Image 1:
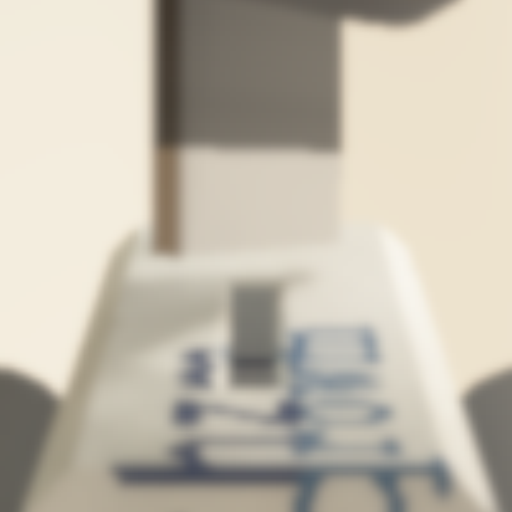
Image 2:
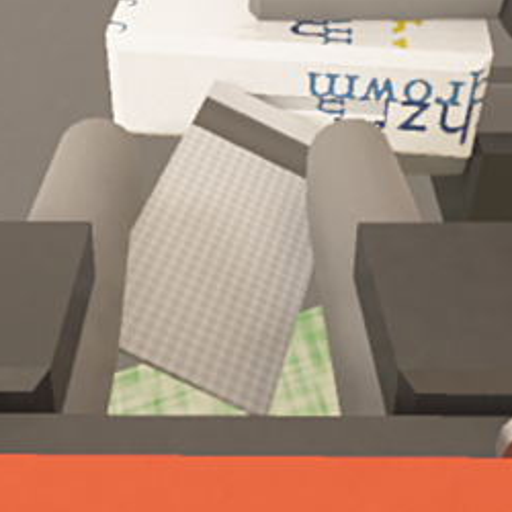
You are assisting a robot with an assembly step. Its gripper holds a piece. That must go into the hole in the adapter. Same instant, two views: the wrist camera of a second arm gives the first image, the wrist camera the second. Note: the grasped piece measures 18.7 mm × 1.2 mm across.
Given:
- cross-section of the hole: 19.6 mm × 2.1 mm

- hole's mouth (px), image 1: [253, 327]
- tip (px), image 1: [255, 249]
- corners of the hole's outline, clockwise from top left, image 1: [230, 279], [277, 279], [280, 386], [223, 386]
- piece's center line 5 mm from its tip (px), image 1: [255, 126]
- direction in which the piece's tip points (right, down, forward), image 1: [-0.01, 0.98, 0.20]
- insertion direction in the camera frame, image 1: [0.00, 0.94, 0.34]
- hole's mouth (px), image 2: [306, 105]
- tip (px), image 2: [281, 114]
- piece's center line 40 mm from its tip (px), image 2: [183, 347]
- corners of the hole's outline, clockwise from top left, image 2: [229, 93], [385, 103], [383, 117], [229, 107]
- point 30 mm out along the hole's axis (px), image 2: [290, 268]
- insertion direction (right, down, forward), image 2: [0.14, -0.65, 0.75]
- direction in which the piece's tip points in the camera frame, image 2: [0.29, -0.63, 0.73]
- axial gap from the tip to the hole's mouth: 3 mm
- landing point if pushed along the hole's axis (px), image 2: [282, 103]
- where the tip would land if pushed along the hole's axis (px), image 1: [255, 311]
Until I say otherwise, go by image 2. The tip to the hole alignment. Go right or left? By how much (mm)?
right, 3 mm
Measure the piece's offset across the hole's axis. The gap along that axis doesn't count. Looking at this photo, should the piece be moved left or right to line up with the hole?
It should be moved right.
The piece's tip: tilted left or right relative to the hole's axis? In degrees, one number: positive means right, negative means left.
9
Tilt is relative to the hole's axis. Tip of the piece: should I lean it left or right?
Left.
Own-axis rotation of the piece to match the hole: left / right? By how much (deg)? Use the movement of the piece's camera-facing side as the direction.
left, 21°
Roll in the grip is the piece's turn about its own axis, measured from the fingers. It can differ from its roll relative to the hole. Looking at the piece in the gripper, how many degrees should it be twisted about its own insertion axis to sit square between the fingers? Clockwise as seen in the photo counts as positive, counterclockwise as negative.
-21°
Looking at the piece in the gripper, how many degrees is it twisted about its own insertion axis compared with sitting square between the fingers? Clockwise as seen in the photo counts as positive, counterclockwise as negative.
21°
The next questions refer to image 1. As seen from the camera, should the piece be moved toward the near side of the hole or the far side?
near
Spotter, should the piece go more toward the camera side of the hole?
Yes
